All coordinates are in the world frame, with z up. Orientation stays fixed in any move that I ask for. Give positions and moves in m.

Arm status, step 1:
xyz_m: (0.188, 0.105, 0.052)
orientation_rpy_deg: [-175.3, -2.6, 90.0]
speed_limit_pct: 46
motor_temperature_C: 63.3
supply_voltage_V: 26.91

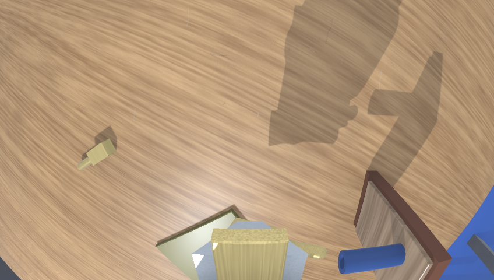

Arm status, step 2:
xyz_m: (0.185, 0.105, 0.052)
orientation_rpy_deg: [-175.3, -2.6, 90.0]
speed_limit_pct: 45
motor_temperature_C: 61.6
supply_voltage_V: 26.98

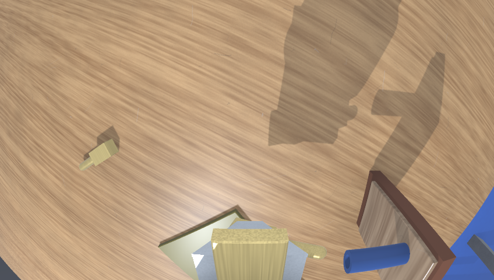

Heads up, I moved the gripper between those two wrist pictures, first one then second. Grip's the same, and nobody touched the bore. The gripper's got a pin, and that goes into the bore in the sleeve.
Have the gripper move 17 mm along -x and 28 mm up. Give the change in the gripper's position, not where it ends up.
(-0.017, 0.000, 0.028)
